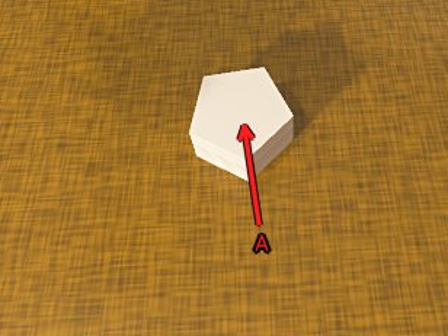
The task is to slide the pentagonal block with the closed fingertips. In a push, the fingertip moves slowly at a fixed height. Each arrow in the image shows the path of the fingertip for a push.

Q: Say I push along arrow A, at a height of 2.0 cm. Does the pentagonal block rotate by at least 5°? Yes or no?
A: No
